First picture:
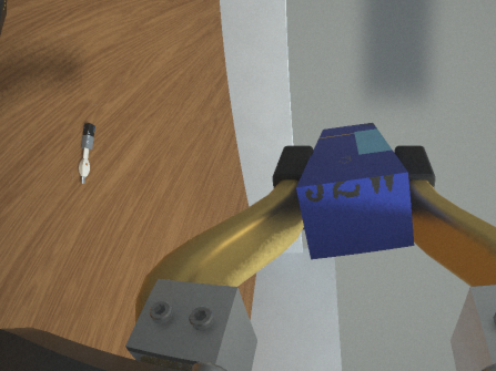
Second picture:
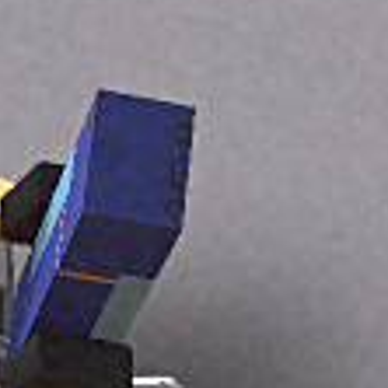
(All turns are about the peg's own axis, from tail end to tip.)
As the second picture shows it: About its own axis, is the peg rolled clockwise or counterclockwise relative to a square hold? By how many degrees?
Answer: 8 degrees clockwise
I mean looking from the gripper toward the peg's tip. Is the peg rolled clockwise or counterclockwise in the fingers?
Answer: counterclockwise
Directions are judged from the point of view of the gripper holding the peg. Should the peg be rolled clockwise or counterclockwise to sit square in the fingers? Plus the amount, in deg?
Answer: 8 degrees clockwise
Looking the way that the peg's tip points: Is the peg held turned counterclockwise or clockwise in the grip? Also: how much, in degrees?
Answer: 8 degrees counterclockwise
